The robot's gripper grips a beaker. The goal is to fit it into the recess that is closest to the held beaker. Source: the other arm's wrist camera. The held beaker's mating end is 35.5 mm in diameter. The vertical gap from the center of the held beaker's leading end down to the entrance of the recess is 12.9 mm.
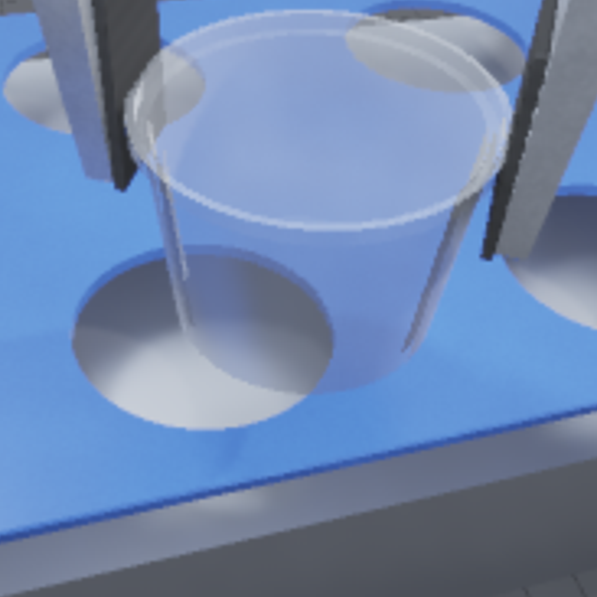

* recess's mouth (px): (203, 328)
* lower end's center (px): (303, 298)
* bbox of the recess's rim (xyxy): [70, 244, 334, 428]
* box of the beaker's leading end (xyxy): [178, 218, 430, 393]
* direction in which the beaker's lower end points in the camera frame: [-0.01, 0.62, 0.78]
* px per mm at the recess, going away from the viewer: 4.5
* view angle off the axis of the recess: 46.0°
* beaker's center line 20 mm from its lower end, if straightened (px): (320, 177)

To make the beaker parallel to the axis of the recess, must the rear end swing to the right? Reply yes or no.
yes

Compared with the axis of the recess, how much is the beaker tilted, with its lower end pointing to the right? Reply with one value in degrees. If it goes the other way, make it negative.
2.5

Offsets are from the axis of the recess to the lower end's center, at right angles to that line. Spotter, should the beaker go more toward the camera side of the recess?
No

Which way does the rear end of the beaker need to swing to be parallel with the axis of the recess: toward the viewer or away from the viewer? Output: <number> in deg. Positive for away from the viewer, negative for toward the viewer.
1.0
